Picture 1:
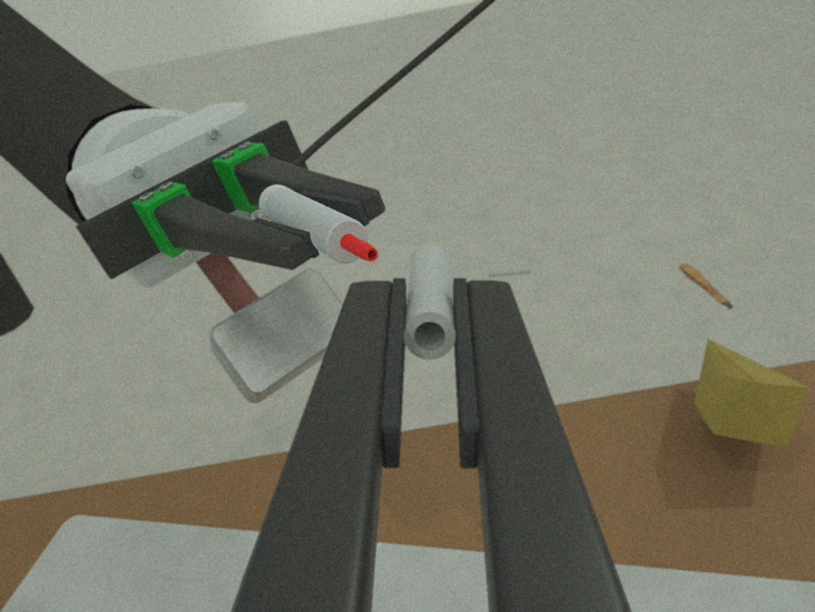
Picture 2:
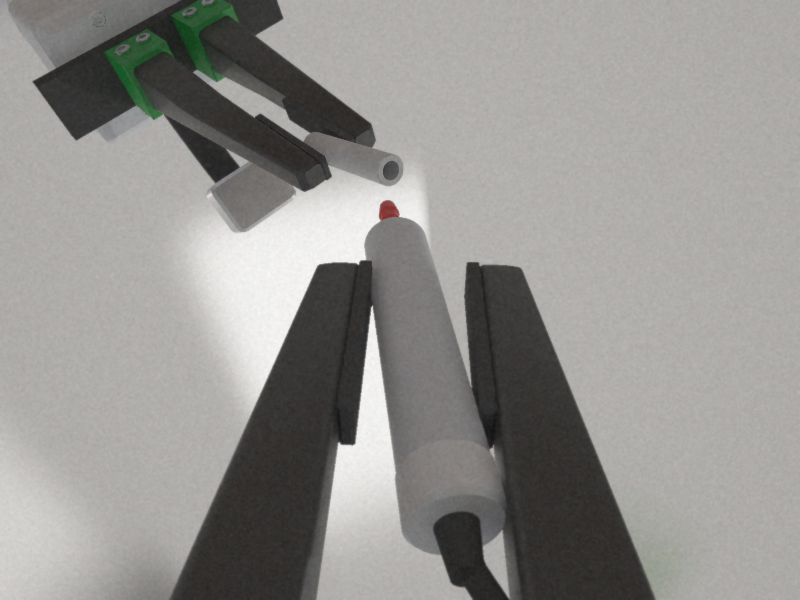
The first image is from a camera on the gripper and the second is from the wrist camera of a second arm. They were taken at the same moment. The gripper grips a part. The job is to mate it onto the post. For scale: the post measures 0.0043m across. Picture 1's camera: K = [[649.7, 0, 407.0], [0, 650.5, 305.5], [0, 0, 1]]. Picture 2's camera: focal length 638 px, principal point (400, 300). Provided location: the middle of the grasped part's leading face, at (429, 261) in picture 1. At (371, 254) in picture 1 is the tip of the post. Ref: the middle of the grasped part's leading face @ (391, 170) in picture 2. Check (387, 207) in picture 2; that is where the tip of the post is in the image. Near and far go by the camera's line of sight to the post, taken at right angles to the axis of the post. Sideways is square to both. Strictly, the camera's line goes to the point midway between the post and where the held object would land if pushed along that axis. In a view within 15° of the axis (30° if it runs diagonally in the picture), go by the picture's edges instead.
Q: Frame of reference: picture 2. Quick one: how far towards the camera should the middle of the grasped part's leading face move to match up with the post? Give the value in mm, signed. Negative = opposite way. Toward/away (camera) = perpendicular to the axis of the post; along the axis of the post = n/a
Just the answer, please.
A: 3.6
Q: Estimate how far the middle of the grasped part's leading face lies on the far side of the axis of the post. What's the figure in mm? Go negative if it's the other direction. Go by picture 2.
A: 3.6
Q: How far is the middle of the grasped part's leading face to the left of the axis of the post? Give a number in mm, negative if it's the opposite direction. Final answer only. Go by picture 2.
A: -2.6
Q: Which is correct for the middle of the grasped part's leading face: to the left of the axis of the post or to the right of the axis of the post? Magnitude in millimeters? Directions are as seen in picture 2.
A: Right, 2.6 mm
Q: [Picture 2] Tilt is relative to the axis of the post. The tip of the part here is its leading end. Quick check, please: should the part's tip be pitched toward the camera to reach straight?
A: No
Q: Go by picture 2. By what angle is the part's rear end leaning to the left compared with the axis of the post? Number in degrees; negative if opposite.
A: 29
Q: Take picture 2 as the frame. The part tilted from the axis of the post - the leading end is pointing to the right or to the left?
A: Right
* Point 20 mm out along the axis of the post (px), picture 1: (412, 276)
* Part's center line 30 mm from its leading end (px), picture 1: (429, 314)
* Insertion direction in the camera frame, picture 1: [-0.47, -0.30, 0.83]
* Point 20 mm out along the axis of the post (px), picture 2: (378, 166)
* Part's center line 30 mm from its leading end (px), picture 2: (330, 150)
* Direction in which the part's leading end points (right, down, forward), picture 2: [0.56, 0.33, -0.76]
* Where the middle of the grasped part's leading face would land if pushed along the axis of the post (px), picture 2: (403, 219)
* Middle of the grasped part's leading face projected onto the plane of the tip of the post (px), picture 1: (378, 237)
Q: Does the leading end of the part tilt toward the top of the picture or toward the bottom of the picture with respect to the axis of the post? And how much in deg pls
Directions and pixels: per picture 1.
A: Up, 16°
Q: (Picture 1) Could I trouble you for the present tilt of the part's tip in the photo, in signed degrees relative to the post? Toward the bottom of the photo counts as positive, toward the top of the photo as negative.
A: -16°
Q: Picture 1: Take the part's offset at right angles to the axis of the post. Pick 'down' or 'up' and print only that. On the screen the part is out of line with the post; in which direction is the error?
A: up
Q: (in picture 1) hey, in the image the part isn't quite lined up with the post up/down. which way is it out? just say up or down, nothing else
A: up
